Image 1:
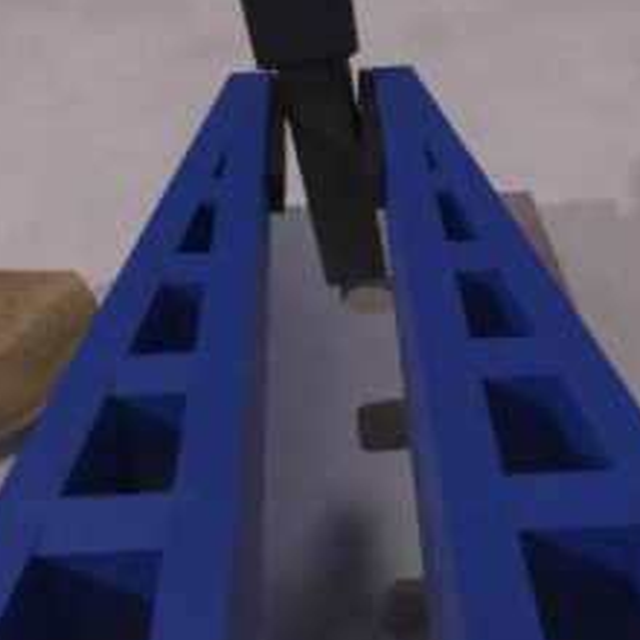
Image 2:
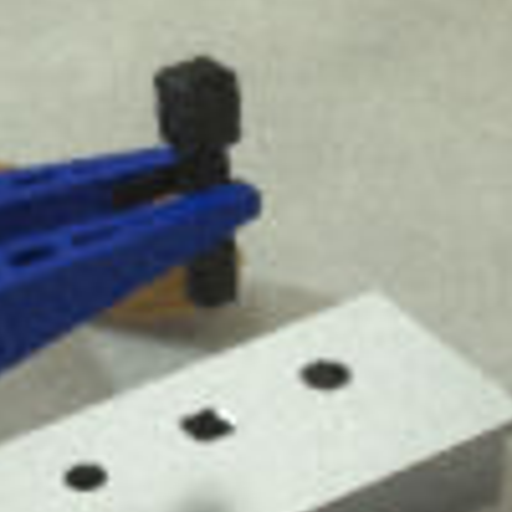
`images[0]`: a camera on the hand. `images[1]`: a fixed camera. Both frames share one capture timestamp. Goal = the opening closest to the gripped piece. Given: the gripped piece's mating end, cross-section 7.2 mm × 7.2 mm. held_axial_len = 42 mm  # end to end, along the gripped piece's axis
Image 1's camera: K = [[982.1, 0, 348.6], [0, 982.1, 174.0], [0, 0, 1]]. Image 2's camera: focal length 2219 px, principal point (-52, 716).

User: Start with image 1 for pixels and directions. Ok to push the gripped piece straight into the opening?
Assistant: No. Swing the gripped piece's tail end 8.2° to the right, pivoting on its bottom. Shift the gripped piece 4.0 mm to the right and 2.7 mm nearer to the camera. Then guide it straight in.
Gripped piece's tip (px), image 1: (355, 263)
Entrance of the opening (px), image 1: (389, 424)
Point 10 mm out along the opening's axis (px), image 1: (389, 367)
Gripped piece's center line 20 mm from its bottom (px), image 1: (324, 118)
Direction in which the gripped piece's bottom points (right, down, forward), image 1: [0.16, 0.82, 0.56]
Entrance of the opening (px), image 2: (207, 425)
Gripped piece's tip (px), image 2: (212, 297)
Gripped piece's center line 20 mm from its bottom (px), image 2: (204, 192)
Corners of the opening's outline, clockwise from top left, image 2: (176, 421), (213, 405), (239, 428), (201, 445)
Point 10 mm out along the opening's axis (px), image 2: (208, 380)
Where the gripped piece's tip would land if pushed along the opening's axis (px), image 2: (210, 408)
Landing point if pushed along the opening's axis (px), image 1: (358, 408)
